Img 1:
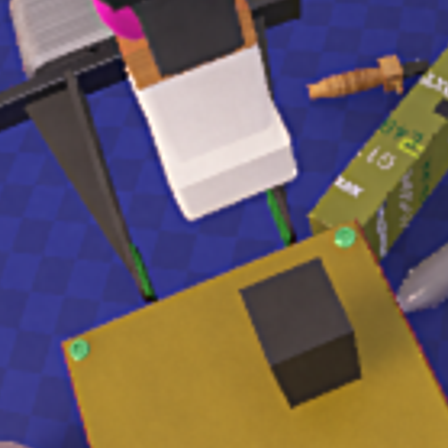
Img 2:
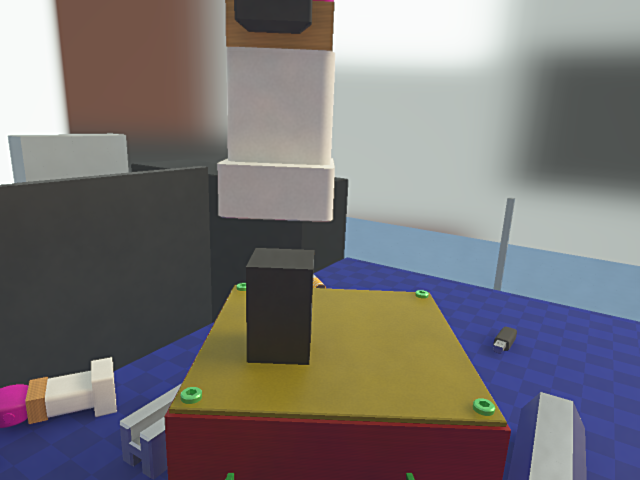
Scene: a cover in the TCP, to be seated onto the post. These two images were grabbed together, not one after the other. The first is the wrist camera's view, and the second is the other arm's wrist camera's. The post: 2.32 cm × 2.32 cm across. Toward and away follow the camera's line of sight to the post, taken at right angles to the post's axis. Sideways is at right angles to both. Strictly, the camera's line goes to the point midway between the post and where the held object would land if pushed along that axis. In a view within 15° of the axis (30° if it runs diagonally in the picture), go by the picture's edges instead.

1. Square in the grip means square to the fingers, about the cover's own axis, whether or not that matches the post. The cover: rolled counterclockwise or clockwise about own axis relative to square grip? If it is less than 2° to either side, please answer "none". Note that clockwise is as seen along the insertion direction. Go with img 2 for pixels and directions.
none

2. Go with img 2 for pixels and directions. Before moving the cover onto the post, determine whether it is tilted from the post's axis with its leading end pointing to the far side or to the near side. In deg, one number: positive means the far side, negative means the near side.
0.0

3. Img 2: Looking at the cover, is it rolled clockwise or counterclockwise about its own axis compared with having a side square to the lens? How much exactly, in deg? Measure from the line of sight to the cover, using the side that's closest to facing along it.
clockwise, 5.3°

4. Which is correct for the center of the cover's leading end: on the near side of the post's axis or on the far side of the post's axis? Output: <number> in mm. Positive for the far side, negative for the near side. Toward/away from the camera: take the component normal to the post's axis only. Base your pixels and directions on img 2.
-34.4

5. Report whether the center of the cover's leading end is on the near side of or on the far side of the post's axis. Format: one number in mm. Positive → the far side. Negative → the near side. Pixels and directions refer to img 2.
-34.4
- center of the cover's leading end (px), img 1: (225, 154)
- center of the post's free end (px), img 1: (294, 309)
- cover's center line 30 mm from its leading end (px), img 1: (198, 75)
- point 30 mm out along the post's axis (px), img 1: (276, 254)
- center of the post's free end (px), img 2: (282, 257)
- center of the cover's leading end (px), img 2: (280, 208)
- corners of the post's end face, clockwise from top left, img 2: (255, 247), (314, 250), (312, 269), (245, 266)
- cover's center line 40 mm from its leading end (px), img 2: (282, 55)
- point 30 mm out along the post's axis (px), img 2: (283, 176)
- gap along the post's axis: 25.6 mm
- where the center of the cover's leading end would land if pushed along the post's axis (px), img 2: (278, 293)
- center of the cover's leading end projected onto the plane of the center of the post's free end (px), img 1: (244, 208)
